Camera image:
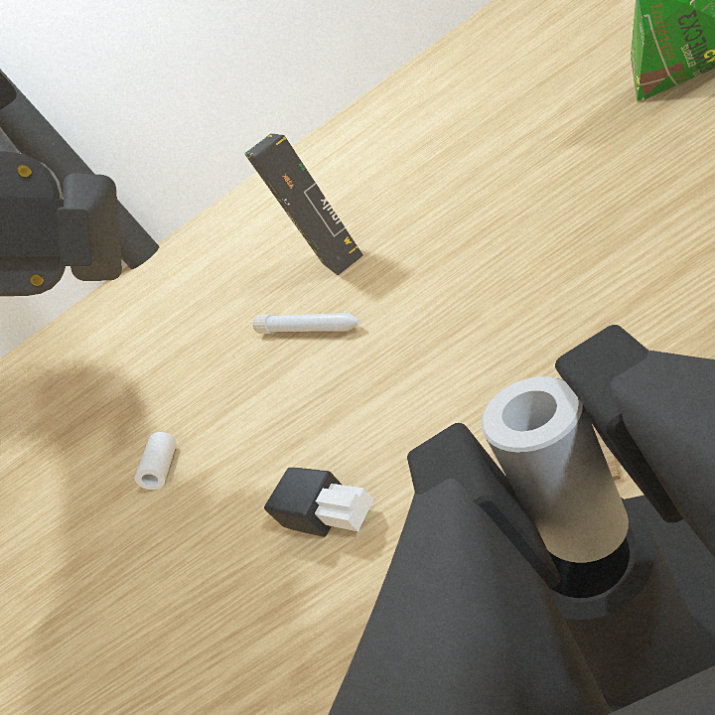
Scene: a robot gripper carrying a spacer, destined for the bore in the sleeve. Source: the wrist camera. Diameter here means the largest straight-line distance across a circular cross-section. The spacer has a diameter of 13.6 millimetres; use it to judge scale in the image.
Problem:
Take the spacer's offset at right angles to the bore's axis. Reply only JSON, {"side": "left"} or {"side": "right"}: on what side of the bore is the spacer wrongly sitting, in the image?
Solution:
{"side": "right"}

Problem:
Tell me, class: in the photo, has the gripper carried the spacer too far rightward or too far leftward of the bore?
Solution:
It has carried it too far rightward.

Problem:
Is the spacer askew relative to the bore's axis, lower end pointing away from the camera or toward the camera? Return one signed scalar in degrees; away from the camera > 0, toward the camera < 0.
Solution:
-1

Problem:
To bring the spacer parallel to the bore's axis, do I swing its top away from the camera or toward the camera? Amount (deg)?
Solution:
toward, 1°

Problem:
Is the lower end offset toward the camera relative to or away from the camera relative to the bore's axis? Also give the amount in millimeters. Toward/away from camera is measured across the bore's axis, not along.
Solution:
toward, 2.3 mm

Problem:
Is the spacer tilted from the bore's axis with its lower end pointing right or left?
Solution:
left

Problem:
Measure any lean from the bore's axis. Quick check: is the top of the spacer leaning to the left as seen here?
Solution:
No.

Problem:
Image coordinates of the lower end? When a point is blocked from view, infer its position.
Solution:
(581, 523)

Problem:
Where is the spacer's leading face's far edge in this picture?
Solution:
(562, 492)

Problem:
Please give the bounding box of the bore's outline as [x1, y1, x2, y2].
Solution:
[531, 508, 627, 594]

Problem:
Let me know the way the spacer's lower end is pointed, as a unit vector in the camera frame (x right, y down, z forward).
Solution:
[0.47, 0.73, 0.50]

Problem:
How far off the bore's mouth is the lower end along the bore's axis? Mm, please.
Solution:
9.0 mm

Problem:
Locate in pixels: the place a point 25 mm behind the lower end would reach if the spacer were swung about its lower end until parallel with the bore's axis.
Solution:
(521, 422)

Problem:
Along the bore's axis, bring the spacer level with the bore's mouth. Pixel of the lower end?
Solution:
(598, 552)
